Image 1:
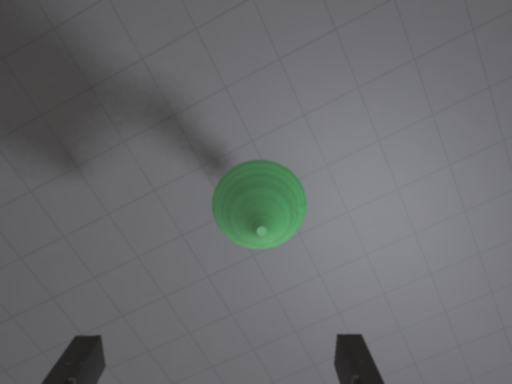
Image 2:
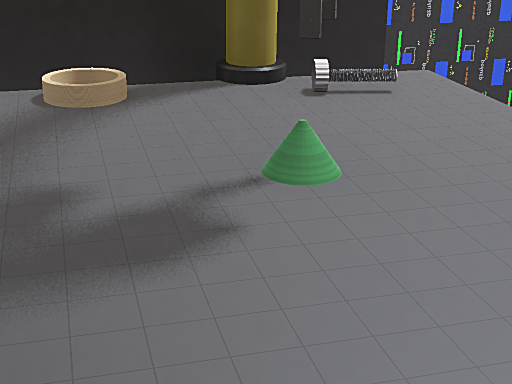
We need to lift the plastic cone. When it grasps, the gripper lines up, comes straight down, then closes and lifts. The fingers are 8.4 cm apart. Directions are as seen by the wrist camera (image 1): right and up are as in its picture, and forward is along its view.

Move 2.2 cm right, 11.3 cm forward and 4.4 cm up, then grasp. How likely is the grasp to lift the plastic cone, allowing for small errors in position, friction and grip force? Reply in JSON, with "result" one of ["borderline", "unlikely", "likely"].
{"result": "borderline"}
